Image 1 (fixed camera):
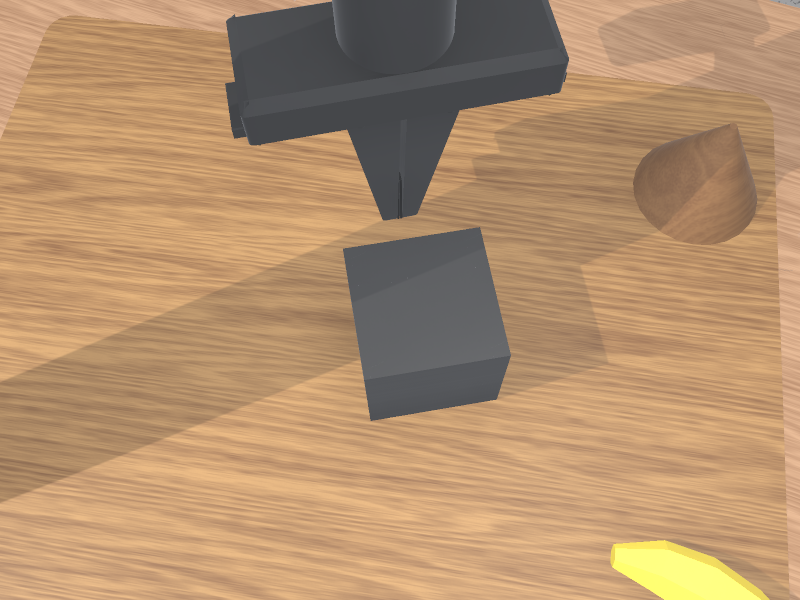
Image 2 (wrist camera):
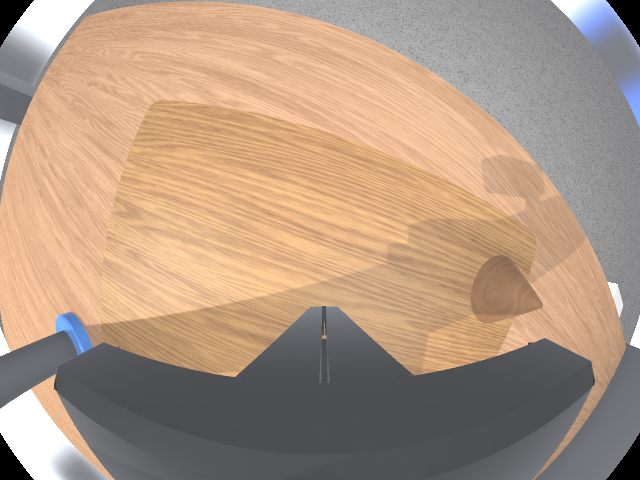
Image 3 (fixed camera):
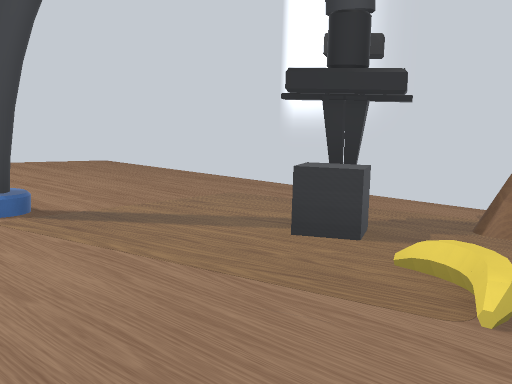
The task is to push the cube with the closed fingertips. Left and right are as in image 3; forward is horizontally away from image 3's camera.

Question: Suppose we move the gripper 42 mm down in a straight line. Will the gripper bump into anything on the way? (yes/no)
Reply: yes
